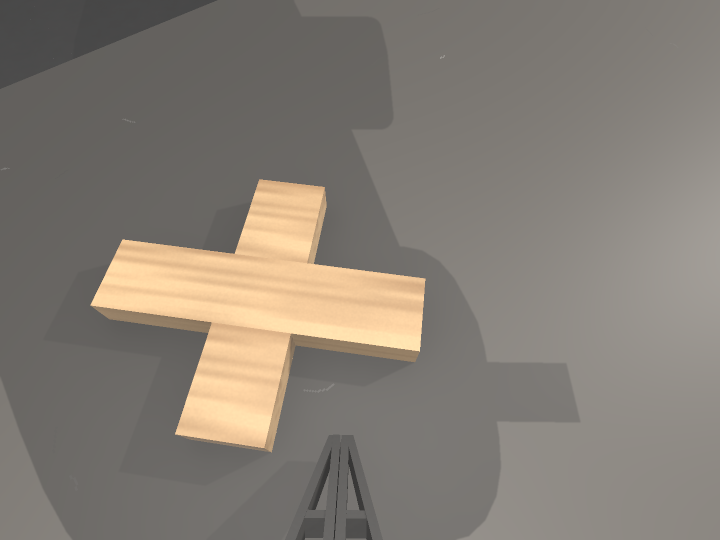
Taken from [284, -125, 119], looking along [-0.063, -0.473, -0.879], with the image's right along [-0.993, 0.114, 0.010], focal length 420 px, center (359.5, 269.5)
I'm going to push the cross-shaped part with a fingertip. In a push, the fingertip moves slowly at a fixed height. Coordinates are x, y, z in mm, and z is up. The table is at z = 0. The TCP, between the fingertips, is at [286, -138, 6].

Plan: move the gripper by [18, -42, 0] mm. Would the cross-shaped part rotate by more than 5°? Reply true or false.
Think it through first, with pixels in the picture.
The push goes from [341, 443] to [267, 298].
In the picture, it goes mostly up.
The center of mass is at [264, 299].
The push's line passes through the center of mass.
Pushing up, through the center of mass, slides it with almost no turn.
Answer: false
